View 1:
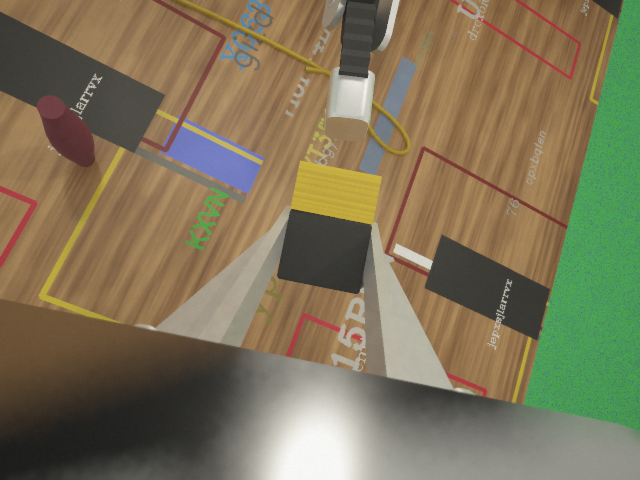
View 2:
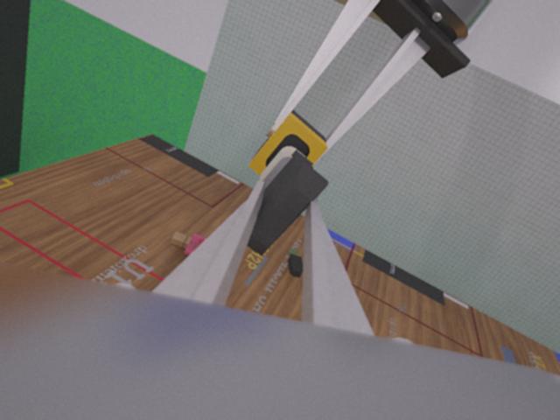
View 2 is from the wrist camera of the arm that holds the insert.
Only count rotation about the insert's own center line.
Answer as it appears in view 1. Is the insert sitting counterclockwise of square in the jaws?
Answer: yes
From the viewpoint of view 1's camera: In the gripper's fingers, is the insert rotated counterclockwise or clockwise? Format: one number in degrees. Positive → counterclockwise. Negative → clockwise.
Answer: 29
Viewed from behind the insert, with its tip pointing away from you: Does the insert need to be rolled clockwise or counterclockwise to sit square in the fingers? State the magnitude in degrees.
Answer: counterclockwise, 29°
